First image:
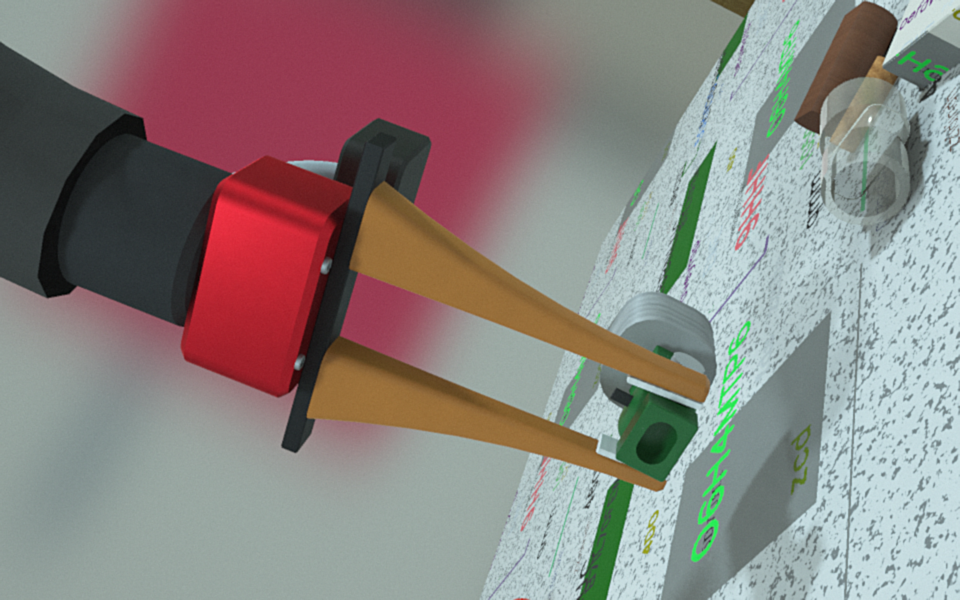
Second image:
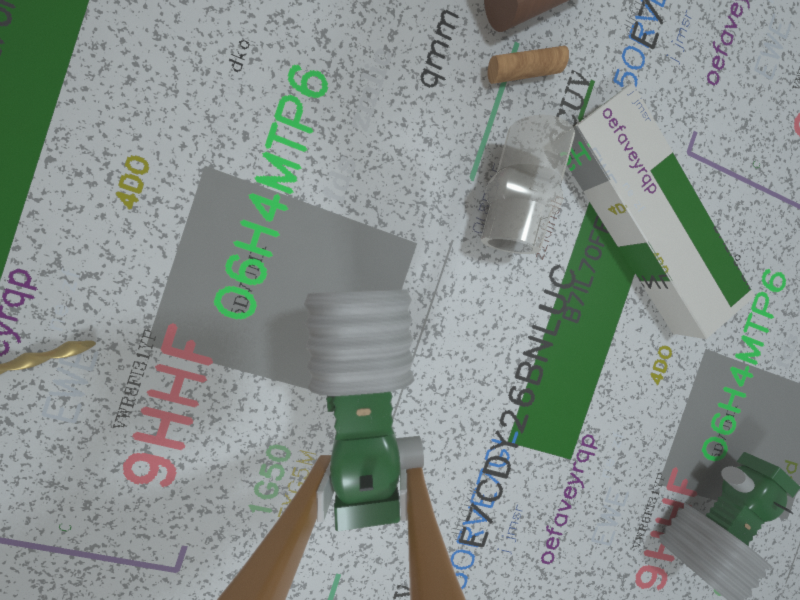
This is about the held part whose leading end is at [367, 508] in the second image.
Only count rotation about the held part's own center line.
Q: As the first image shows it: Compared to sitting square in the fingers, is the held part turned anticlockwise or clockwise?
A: Clockwise
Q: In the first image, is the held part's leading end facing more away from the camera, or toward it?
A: Toward
